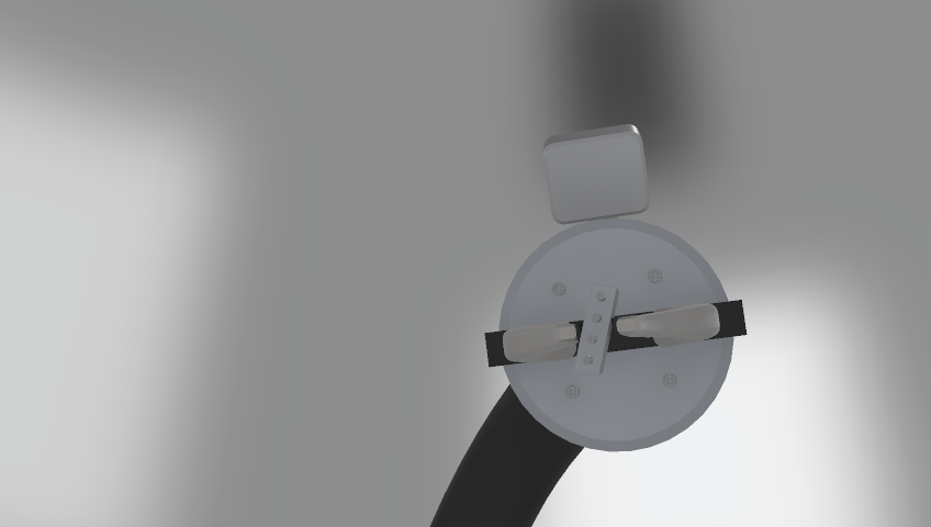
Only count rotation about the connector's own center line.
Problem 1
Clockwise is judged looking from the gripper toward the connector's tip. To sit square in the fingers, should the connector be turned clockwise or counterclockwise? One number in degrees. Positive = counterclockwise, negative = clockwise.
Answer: -19
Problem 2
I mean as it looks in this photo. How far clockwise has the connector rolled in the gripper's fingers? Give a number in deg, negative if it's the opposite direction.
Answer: 19
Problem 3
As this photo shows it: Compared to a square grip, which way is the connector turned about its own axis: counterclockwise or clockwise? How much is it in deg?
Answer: Clockwise, 19°
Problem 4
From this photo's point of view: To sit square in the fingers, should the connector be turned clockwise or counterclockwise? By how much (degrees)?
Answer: Counterclockwise, 19°
